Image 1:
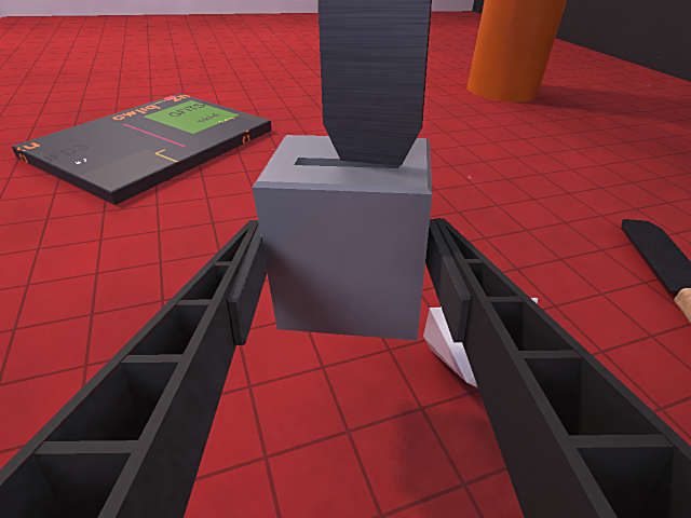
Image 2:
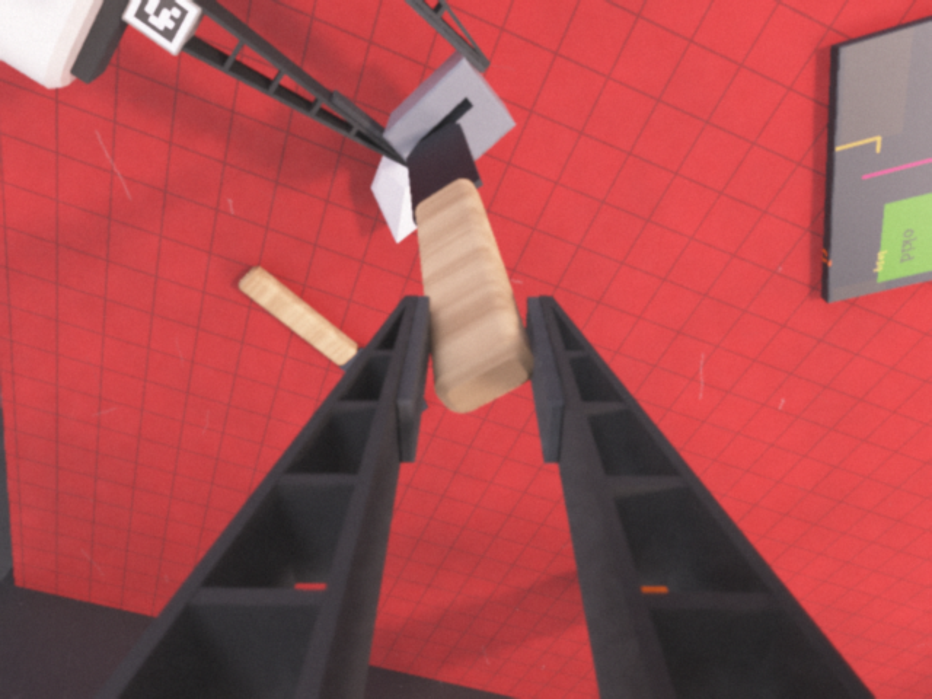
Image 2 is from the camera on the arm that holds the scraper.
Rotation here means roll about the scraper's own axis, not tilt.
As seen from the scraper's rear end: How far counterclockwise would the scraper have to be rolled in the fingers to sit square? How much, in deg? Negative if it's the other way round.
-31

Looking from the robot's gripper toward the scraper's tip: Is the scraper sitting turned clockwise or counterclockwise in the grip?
Counterclockwise
